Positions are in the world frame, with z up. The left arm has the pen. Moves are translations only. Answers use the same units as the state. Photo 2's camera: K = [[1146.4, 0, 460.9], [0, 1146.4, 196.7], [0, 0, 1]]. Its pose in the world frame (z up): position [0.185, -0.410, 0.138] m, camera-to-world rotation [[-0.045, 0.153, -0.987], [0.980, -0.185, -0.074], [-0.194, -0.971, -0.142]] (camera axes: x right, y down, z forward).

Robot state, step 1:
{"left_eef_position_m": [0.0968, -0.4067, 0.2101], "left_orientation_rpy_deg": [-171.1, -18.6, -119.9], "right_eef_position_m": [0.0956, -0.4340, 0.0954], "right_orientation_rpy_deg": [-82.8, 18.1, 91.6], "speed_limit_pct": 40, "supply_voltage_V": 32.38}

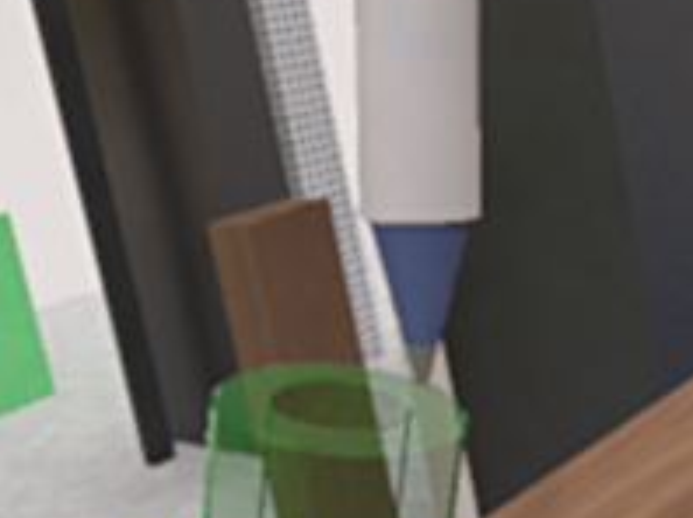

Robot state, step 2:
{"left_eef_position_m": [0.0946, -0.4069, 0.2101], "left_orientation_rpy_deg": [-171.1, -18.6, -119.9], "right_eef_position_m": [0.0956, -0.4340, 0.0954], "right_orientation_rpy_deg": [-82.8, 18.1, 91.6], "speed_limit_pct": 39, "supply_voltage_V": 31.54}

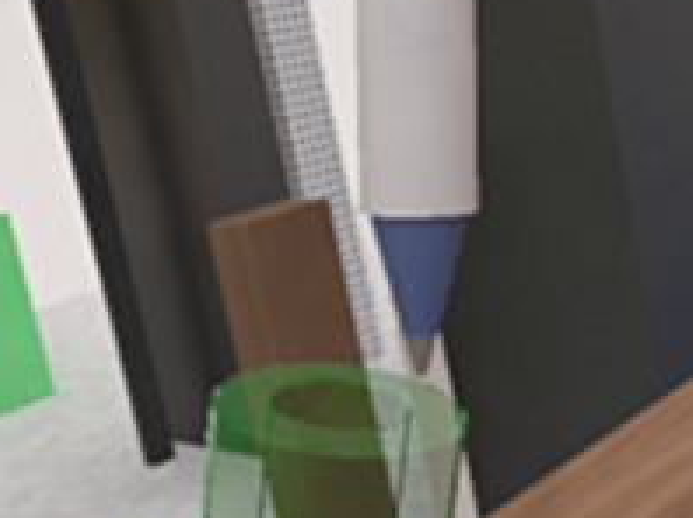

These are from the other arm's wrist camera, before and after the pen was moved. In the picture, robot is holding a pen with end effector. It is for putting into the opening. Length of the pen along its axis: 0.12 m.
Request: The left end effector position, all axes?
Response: [0.0946, -0.4069, 0.2101]
